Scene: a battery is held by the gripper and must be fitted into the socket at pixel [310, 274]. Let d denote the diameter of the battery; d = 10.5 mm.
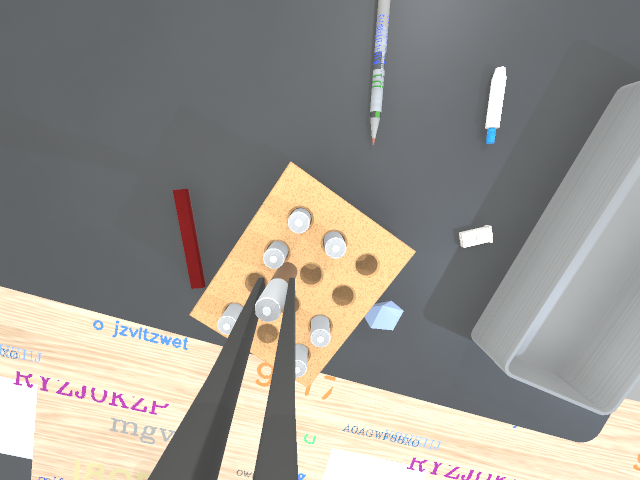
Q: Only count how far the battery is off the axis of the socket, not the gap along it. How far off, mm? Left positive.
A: 12 mm

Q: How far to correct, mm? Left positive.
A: -12 mm

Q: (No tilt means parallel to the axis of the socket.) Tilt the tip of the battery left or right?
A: Left

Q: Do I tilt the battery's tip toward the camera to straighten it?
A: No.
